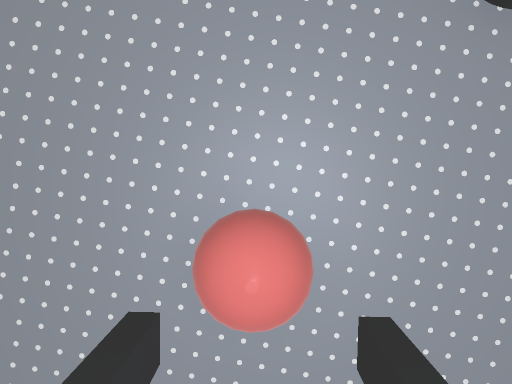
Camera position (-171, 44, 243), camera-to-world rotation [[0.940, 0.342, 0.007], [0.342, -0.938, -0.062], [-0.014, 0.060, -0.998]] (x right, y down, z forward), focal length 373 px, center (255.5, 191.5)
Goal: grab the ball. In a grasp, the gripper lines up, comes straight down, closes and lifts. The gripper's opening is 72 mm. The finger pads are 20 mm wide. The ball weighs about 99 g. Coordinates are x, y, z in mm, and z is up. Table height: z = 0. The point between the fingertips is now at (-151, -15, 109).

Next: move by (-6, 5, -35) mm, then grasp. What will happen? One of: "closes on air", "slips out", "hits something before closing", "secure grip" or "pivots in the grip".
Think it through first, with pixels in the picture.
Open fingertips: (173, 287) and (329, 290)
Their height above the table: 74 mm
Way in: clear.
Between the pads: nothing. They close 6 mm short of it.
Answer: closes on air

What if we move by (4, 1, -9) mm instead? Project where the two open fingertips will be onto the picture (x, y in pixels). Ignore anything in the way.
(177, 327) and (361, 331)

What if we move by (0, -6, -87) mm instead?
(196, 281) and (316, 283)
